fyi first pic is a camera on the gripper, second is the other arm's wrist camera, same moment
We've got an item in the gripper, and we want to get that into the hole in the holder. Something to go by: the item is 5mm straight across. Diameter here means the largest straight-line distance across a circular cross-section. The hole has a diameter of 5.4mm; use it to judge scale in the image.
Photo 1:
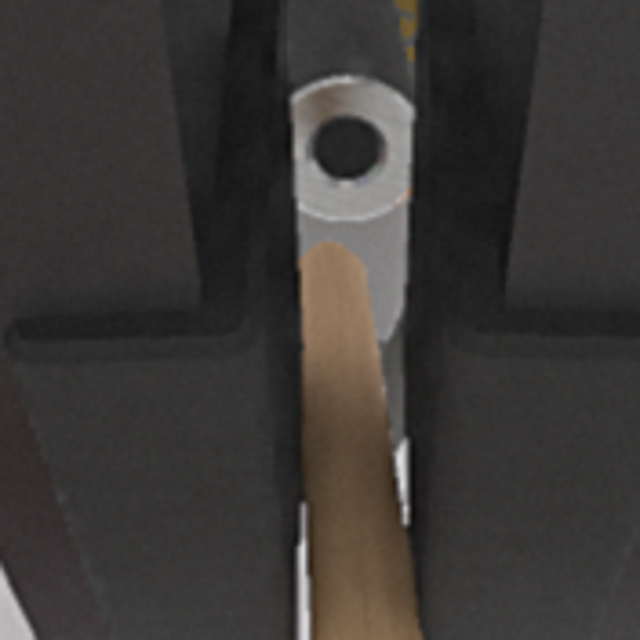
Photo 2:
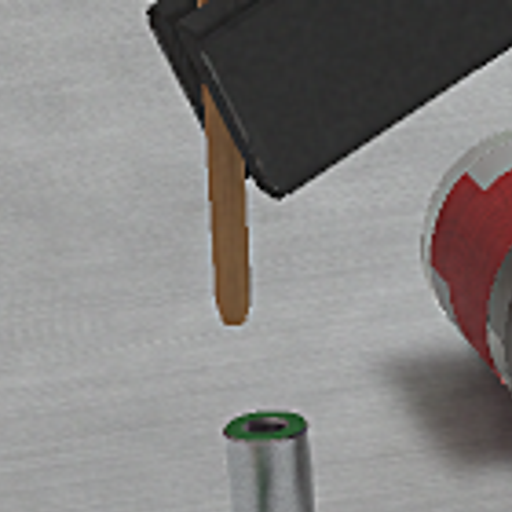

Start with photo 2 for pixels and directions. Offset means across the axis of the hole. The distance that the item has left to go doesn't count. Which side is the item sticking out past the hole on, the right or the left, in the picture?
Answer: left
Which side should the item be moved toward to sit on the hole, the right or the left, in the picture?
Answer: right
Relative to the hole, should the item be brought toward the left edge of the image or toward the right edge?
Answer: It should be brought toward the right edge.
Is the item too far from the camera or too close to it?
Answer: Too far from the camera, by 0.8 mm.
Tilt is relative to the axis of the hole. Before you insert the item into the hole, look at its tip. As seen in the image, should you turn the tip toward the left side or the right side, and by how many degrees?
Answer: The right side, 2.3 degrees
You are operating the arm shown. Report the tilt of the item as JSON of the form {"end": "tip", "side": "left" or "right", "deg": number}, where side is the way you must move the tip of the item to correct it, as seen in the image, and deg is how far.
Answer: {"end": "tip", "side": "right", "deg": 2.3}
